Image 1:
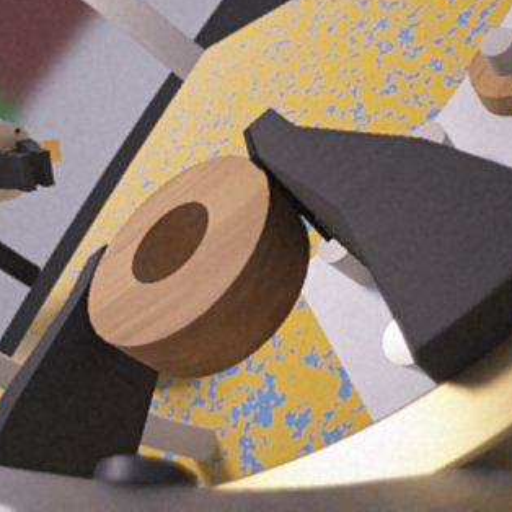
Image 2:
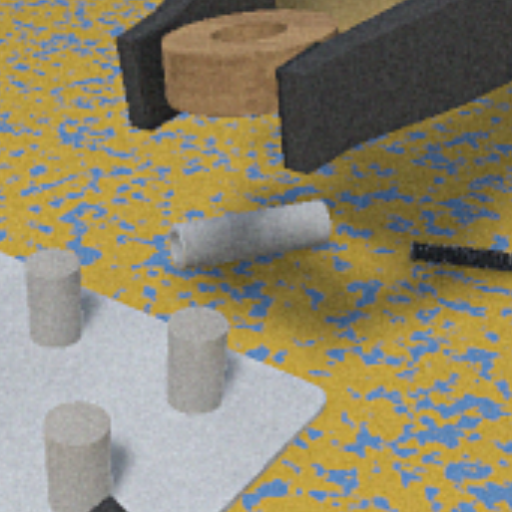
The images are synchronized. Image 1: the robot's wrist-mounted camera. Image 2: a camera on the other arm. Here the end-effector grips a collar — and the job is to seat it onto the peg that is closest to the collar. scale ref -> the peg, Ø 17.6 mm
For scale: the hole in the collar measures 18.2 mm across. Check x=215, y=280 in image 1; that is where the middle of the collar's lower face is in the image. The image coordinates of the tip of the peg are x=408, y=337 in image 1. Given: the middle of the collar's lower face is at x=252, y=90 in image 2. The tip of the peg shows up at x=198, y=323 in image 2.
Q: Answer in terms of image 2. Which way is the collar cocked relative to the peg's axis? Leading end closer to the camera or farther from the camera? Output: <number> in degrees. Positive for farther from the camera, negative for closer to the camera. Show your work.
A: If it were straight, the collar would be seen about 68° from end-on
It's seen about 74° from end-on
Its tail end leans 74 - 68 = 6° farther from the camera, so its leading end points closer to the camera
So: -6
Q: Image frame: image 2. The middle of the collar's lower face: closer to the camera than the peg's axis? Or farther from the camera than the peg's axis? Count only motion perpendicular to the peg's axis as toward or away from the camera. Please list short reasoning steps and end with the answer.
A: Image 2: leading end at x=252, y=90, peg at x=198, y=323
Image 1: leading end at x=215, y=280, peg at x=408, y=337
Let g be the gap along the axis, d the offset away from image 2's camera, and s the offset to the right in image 2
s ≈ 10.3 mm
In image 2 it looks 57.0 mm out along the axis: 0.82 g + 0.57 d - 0.01 s = 57.0
In image 1 it looks 36.0 mm out along the axis: 0.49 g - 0.85 d - 0.2 s = 36.0
Solving: g = 71.9 mm, d = -3.3 mm
So: Closer
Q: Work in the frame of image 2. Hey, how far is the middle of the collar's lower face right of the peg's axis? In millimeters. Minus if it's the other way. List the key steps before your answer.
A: Leading end at x=252, y=90, peg at x=198, y=323
Gap along the axis ≈ 71.6 mm
Pushed straight on, it lands at x=233, y=332
Its miss has a component of 35.9 px right
Scale that way ≈ 3.48 px/mm
Offset = 35.9 / 3.48 = 10.3 mm
So: +10.3
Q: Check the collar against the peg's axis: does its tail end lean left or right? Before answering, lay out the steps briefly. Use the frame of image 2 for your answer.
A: Leading end at x=252, y=90
10 mm back along its center line: x=249, y=48
If it were straight, that would be at x=255, y=49
The difference has a component of 5.6 px left
At about 4.23 px/mm, that's 5.6 / 4.23 = 1.3 mm
Its tail end leans asin(1.3 / 10) = 7° that way, so its leading end points right
So: Left
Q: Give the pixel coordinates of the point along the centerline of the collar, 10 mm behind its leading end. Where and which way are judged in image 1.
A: x=182, y=252
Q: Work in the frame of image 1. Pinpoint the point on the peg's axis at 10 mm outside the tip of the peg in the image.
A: x=394, y=329
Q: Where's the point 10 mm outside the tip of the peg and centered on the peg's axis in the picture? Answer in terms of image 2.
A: x=199, y=294
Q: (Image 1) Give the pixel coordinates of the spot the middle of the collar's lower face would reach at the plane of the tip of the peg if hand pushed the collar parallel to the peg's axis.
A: x=387, y=365
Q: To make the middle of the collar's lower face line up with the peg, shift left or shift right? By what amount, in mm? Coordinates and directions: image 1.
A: 9.6 mm right
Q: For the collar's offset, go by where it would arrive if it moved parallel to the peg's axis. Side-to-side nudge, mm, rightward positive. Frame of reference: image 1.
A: 9.6 mm
